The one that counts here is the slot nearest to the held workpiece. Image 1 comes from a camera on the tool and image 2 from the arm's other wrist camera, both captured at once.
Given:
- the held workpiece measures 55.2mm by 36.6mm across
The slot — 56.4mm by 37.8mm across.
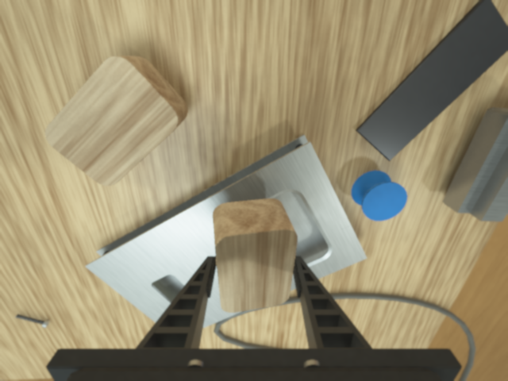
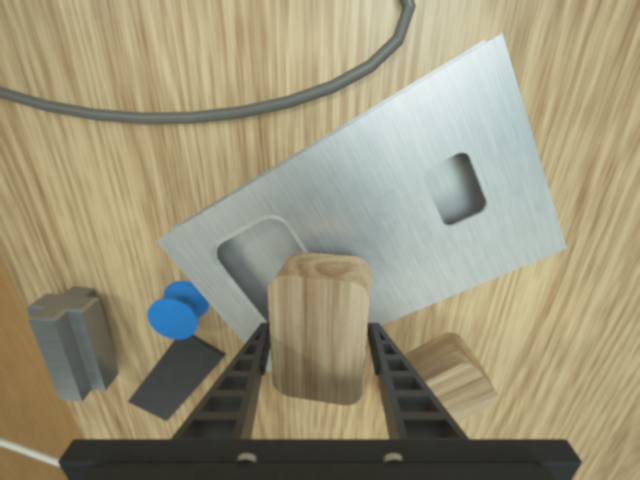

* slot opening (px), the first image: (287, 236)
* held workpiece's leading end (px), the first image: (248, 240)
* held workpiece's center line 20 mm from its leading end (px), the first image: (255, 269)
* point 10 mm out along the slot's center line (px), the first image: (290, 247)
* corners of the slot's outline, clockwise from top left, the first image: (237, 217), (295, 187), (332, 253), (281, 276)
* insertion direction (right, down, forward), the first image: [-0.04, -0.47, 0.88]
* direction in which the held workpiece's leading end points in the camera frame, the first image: [-0.18, -0.54, 0.82]
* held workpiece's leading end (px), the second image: (326, 311)
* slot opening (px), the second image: (276, 280)
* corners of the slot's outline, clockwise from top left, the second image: (208, 250), (276, 212), (340, 307), (276, 335)
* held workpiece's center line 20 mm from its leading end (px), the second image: (318, 339)
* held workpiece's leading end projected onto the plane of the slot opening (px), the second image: (327, 295)
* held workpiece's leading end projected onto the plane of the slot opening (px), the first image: (248, 227)
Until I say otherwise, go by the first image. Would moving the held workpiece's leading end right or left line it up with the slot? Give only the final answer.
right
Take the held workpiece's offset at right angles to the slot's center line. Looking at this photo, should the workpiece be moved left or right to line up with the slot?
It should be moved right.
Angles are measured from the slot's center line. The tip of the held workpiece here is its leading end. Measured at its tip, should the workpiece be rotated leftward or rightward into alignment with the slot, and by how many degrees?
Rightward, 7°
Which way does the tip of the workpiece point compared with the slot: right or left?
Left
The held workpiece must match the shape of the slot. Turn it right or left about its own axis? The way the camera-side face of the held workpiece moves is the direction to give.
left
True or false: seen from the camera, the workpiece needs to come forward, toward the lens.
False
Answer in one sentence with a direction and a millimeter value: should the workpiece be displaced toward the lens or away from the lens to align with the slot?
It should be displaced 11 mm away from the lens.
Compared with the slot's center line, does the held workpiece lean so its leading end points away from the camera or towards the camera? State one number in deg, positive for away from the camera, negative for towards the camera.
-6
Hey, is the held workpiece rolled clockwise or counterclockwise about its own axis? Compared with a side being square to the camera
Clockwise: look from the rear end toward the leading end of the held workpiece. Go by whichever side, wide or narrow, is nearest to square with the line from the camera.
clockwise
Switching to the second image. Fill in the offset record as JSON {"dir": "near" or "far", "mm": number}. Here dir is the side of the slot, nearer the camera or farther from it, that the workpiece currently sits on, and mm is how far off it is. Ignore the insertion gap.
{"dir": "far", "mm": 4}
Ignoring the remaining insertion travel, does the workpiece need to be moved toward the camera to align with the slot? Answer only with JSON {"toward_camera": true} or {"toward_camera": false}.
{"toward_camera": true}
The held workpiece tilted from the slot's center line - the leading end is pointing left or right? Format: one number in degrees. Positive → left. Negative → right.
-9
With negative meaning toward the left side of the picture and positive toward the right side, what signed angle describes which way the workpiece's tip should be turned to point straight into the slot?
-9°
